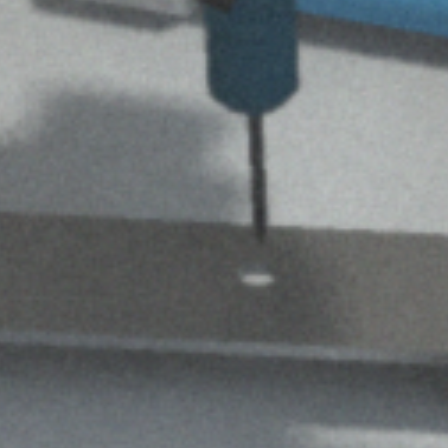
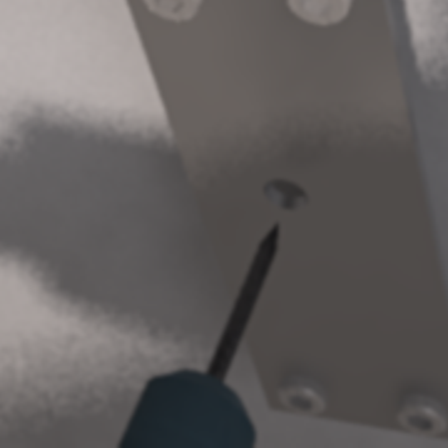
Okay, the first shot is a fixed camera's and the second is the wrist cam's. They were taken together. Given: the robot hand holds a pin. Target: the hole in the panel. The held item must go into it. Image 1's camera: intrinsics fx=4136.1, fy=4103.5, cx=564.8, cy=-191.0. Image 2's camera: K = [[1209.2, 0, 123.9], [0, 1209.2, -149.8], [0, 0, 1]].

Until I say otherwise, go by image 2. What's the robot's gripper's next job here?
Tilt the pin's rear end 5° to the right and 6° toward the viewer, pivoting on its tip. Then guide it straight in.
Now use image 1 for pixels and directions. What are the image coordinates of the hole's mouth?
(258, 273)
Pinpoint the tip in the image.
(261, 245)
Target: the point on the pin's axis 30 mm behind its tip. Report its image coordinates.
(249, 13)
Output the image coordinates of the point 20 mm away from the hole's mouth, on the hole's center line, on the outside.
(258, 130)
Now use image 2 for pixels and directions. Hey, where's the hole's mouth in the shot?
(285, 194)
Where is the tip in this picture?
(277, 224)
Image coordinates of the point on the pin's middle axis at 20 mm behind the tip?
(202, 407)
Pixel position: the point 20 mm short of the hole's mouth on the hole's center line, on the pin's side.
(234, 366)
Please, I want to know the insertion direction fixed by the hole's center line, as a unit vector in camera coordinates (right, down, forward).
[0.34, -0.57, 0.75]
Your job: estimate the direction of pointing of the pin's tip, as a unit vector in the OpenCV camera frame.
[0.42, -0.62, 0.66]
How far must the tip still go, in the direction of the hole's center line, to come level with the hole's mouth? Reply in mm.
4 mm
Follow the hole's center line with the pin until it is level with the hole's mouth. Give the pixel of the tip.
(287, 191)
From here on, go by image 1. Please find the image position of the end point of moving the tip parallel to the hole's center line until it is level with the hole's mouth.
(261, 274)
